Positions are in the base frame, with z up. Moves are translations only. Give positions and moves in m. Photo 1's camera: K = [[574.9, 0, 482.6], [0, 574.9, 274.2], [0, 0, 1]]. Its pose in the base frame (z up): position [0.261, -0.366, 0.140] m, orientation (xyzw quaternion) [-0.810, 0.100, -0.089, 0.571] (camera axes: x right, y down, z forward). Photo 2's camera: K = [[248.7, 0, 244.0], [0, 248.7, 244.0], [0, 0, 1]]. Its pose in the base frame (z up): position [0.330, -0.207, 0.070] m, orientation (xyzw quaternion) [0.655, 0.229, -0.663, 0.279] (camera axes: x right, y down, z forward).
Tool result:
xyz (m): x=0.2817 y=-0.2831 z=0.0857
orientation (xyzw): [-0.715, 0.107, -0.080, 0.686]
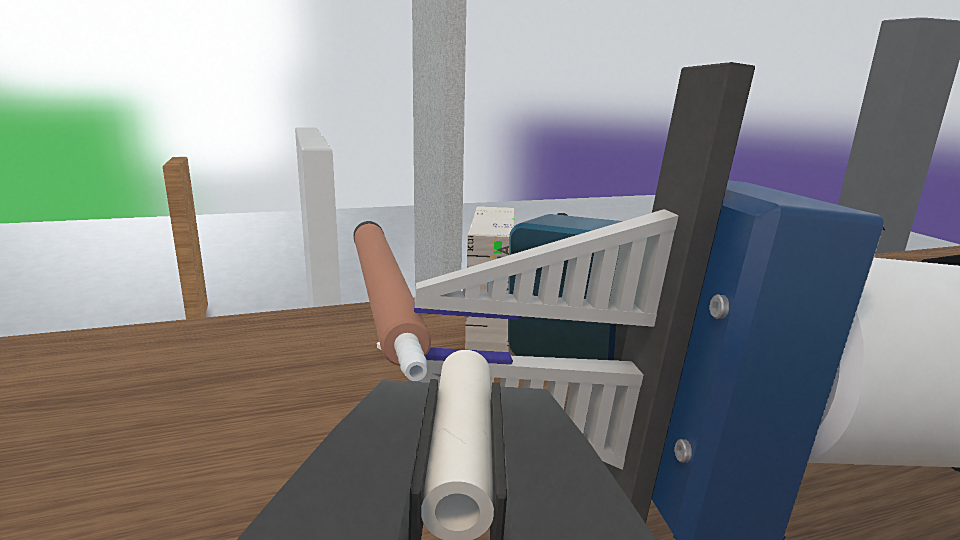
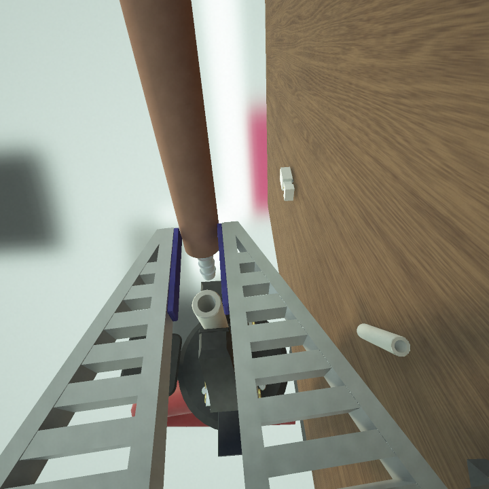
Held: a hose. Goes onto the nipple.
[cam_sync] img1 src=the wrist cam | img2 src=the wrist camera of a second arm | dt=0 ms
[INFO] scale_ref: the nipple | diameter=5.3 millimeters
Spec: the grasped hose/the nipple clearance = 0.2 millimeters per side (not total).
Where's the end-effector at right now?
x=0.2817 y=-0.2831 z=0.0857
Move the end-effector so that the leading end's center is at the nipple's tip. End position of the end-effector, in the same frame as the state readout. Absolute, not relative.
x=0.2725 y=-0.2806 z=0.0854
